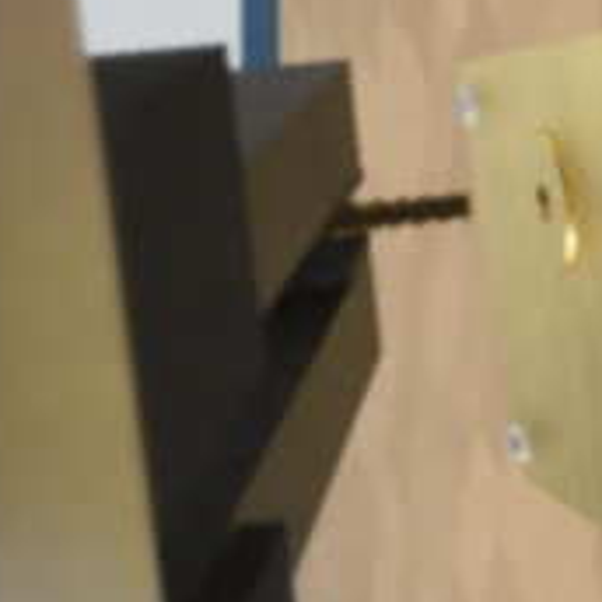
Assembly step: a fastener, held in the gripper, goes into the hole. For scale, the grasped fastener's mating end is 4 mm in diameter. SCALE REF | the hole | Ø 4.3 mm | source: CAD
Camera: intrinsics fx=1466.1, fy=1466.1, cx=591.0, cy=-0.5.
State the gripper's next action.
Swing the fastener's back end 5 degrees down in the image and 16 degrees towards the camera, pivoting on its tip. Shift the fastener 1.1 mm down in the image. Then slide it straight in.
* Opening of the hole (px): (543, 201)
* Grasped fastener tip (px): (472, 205)
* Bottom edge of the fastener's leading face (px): (474, 223)
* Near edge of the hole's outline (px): (549, 200)
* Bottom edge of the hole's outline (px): (547, 220)
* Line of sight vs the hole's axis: 72 degrees
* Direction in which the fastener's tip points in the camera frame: [0.99, -0.09, 0.09]
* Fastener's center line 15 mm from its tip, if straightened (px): (337, 230)
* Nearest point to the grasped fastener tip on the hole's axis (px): (473, 215)
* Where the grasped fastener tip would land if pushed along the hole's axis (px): (542, 192)
